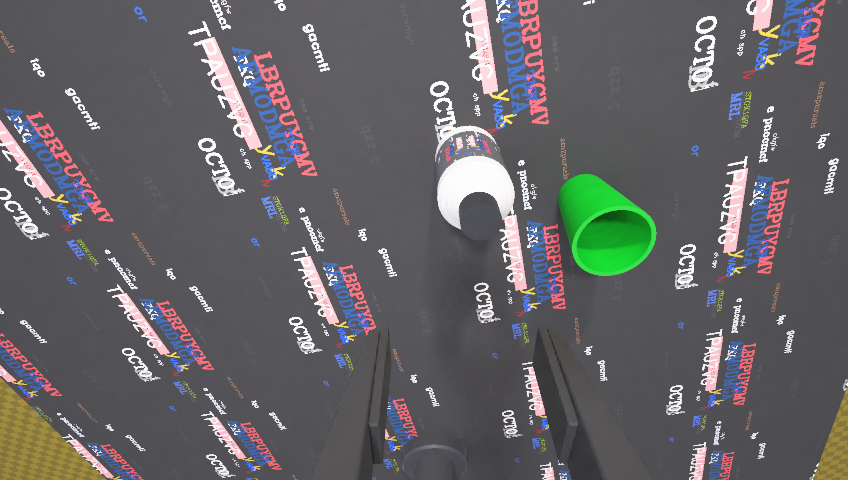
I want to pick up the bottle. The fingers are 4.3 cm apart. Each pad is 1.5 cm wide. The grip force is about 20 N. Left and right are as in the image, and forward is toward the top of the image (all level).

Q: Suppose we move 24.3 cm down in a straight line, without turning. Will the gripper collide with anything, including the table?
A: No
